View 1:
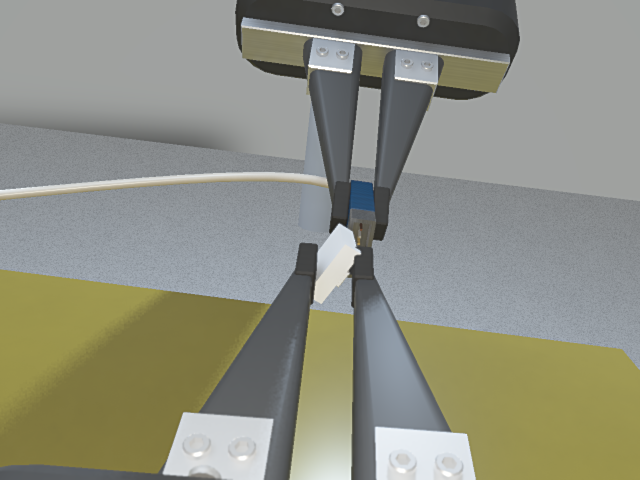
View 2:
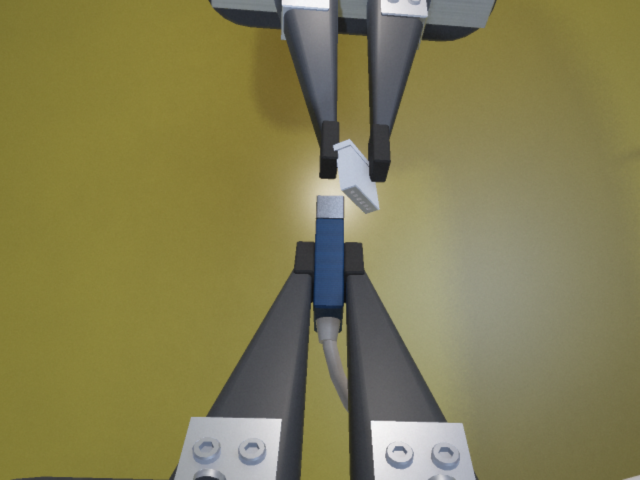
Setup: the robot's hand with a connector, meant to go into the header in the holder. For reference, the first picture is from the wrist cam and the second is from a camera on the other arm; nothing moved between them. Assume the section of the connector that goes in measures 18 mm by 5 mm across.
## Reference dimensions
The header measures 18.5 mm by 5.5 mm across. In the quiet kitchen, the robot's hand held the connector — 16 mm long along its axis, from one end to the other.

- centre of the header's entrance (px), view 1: [358, 249]
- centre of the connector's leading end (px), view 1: [328, 249]
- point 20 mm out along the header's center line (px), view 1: [358, 281]
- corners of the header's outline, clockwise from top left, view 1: [353, 222], [371, 224], [362, 276], [345, 273]
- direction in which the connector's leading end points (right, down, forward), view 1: [-0.06, -0.44, 0.90]
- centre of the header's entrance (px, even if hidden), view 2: [330, 213]
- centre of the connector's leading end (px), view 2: [360, 200]
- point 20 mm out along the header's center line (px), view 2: [331, 159]
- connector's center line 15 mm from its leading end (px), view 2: [355, 160]
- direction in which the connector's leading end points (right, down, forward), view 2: [0.09, 0.89, -0.45]
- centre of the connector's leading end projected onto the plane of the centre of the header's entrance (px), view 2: [360, 212]
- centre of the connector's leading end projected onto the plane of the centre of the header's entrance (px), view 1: [329, 243]
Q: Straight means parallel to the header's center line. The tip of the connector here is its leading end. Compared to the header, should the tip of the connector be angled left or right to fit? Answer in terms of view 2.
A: Left.
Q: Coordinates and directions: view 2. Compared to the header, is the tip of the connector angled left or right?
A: Right.
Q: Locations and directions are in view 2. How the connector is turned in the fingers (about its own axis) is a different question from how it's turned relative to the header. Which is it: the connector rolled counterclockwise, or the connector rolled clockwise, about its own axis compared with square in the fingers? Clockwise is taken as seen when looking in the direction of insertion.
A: clockwise
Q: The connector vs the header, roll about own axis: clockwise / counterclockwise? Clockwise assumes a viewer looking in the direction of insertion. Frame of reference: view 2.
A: clockwise
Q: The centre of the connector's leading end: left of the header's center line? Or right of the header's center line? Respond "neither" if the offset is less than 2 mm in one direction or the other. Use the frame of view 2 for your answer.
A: right
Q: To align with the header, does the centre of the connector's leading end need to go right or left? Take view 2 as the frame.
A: left
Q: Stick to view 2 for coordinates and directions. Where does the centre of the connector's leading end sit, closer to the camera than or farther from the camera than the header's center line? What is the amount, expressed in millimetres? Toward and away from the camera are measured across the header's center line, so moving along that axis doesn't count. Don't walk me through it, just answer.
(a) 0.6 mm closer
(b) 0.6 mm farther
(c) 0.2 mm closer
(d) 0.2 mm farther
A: a
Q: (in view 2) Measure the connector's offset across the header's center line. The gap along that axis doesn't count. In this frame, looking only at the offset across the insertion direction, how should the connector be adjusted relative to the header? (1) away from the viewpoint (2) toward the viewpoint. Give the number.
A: 1
